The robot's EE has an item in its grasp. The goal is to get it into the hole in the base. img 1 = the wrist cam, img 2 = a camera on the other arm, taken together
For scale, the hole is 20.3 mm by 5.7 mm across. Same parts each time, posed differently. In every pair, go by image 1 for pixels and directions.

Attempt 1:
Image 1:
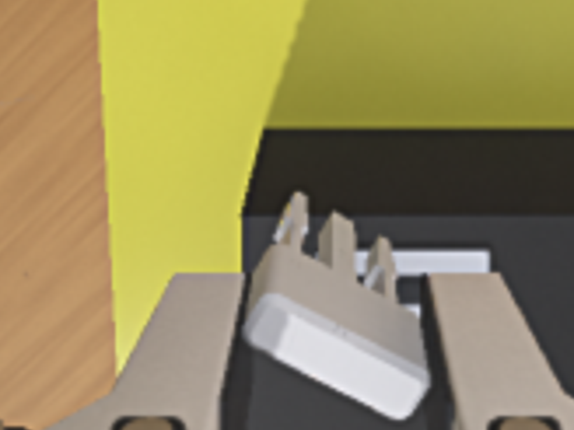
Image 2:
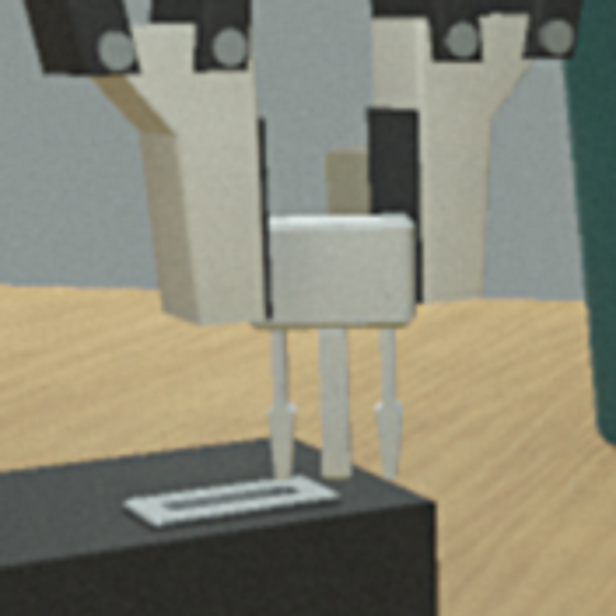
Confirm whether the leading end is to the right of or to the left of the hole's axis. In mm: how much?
10 mm left
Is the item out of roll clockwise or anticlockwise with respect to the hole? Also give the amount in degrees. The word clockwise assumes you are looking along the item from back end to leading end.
30° clockwise
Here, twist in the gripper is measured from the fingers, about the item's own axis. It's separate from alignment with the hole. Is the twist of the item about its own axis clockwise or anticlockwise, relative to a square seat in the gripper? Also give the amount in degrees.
30° clockwise
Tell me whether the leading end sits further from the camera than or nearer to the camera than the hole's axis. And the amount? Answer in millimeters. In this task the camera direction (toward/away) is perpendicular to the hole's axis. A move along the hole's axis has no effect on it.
14 mm nearer
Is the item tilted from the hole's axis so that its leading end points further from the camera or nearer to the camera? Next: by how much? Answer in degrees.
0°
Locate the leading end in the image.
(336,227)
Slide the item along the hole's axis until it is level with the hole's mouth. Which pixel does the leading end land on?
(336,215)
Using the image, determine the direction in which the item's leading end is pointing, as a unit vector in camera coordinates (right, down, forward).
[0.00, -0.19, 0.98]
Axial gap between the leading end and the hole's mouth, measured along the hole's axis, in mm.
5 mm

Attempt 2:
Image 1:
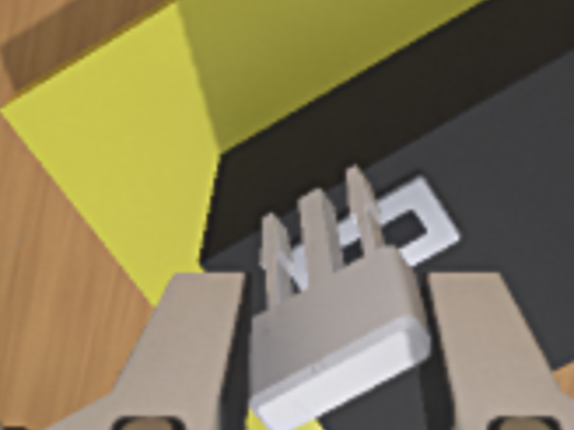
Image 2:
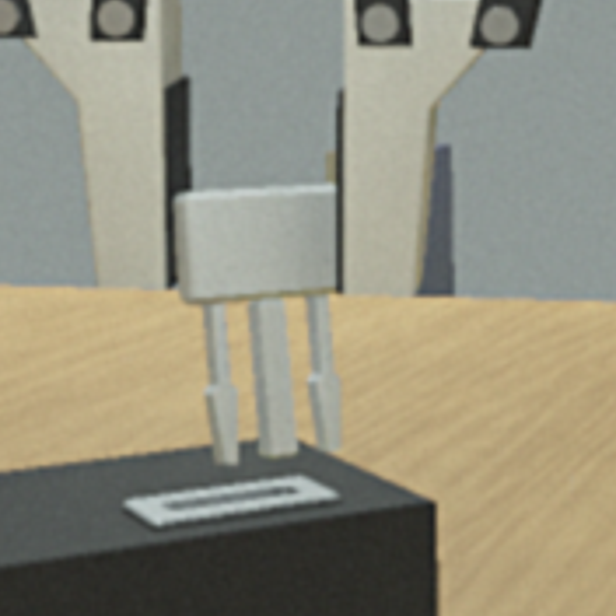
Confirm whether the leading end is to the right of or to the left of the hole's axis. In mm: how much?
8 mm left
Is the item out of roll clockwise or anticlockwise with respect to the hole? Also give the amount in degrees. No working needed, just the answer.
0°
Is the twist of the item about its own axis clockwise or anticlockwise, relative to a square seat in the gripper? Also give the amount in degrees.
31° anticlockwise
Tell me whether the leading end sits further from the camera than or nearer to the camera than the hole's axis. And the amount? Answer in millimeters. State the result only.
15 mm nearer
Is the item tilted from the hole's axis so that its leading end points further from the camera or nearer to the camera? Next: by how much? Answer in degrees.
7° nearer
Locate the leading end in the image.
(316,201)
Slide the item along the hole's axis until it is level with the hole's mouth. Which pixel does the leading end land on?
(315,174)
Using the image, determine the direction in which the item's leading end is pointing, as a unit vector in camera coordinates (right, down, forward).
[-0.11, -0.39, 0.92]
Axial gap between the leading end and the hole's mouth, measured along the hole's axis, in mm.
9 mm

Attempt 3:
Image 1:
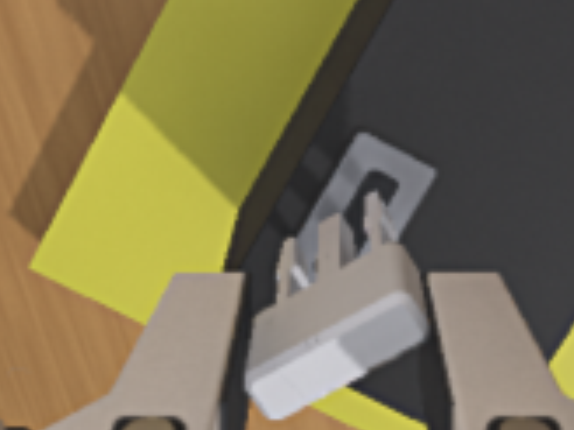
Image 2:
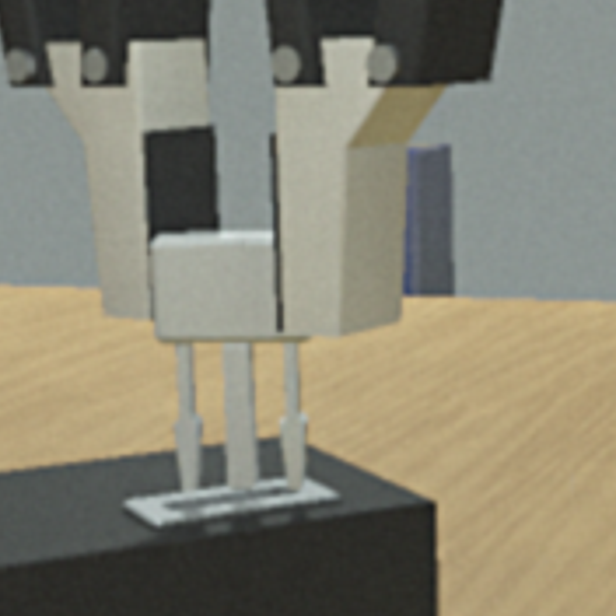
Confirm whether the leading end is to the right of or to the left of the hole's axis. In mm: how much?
3 mm left
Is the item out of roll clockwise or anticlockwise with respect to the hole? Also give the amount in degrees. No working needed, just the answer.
30° clockwise
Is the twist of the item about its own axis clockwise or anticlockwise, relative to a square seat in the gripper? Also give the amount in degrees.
31° anticlockwise
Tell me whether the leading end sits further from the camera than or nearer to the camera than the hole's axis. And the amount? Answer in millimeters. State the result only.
1 mm nearer
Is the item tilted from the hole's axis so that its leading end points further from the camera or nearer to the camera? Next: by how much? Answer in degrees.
0°
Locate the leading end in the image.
(336,227)
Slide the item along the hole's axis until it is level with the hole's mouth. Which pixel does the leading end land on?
(336,221)
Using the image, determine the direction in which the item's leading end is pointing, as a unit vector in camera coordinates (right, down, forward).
[0.00, -0.19, 0.98]
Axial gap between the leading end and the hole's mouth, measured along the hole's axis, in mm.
2 mm
